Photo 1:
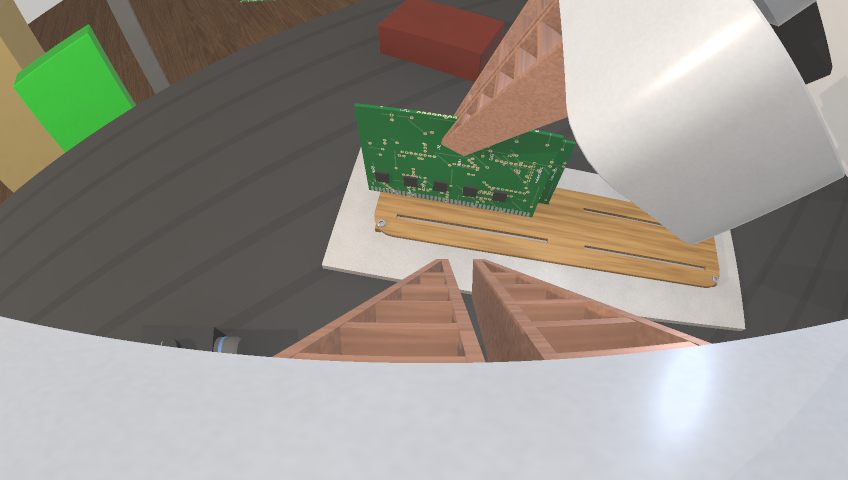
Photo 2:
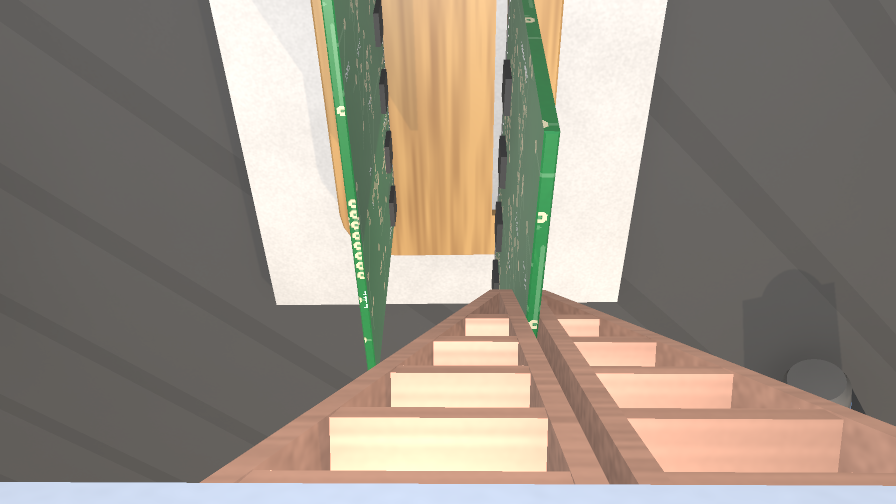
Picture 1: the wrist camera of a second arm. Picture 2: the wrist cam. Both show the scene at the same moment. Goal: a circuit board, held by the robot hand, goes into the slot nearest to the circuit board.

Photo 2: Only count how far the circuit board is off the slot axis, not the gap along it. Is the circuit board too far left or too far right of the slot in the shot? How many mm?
Left, 2 mm
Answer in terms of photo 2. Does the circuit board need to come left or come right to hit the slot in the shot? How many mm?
Right, 2 mm
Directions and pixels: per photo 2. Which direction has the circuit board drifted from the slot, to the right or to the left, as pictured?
It has drifted to the left.
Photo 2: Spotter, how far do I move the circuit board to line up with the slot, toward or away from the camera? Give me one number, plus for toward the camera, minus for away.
+14 mm
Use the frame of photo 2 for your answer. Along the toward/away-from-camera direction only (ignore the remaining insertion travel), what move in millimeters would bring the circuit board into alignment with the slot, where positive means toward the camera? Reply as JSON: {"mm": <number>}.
{"mm": 14}
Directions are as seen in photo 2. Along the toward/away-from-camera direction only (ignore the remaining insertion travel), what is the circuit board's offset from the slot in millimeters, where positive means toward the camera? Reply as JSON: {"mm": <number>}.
{"mm": -14}
